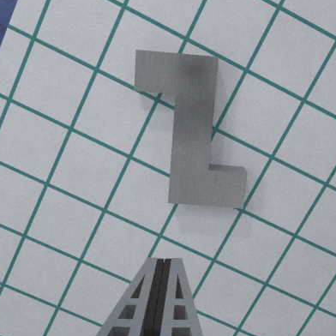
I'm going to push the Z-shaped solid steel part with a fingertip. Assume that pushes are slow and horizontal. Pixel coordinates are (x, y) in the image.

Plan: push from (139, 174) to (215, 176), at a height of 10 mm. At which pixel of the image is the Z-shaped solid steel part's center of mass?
(192, 130)

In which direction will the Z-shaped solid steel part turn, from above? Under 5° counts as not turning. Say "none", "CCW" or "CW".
CCW
